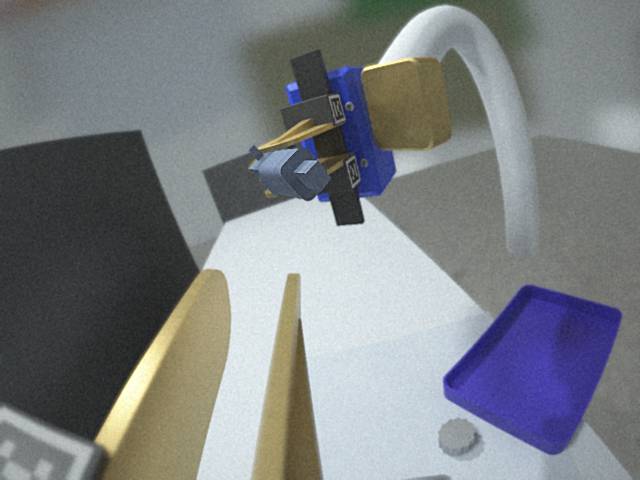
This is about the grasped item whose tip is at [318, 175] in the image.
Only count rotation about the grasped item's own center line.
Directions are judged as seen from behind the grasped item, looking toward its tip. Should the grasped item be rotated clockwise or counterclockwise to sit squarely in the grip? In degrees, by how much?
Counterclockwise, 26°
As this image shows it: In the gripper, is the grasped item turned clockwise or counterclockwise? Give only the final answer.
Counterclockwise
